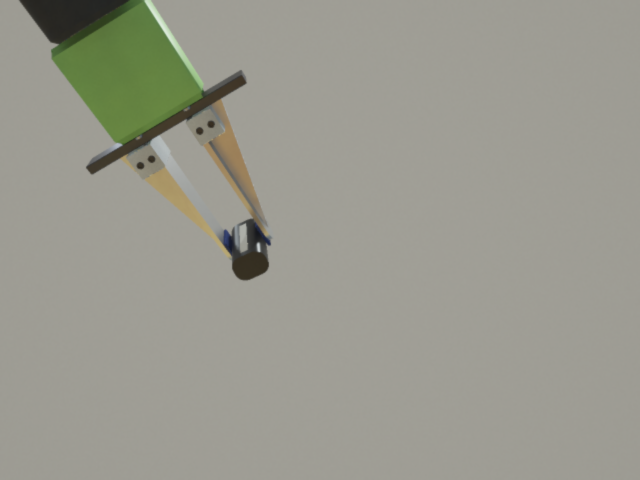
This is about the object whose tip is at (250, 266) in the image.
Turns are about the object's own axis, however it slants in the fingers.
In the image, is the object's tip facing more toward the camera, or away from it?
toward
